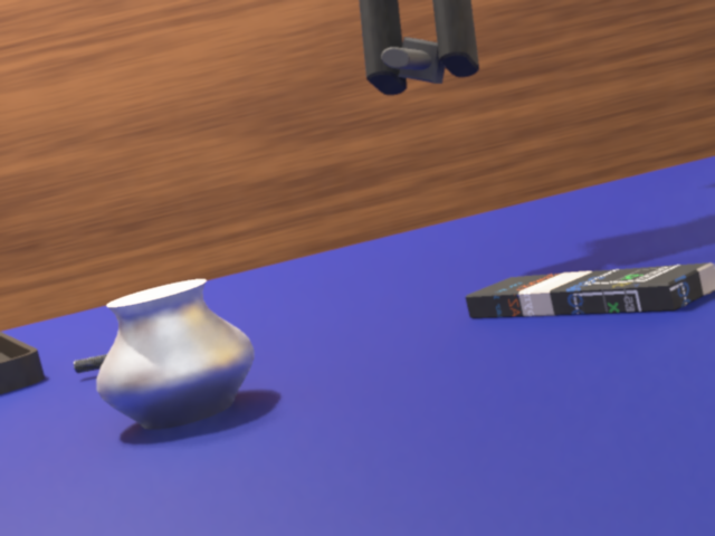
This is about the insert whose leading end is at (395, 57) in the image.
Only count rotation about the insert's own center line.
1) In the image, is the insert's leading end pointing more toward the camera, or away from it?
toward
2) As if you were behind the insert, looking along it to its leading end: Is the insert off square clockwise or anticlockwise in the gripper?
anticlockwise
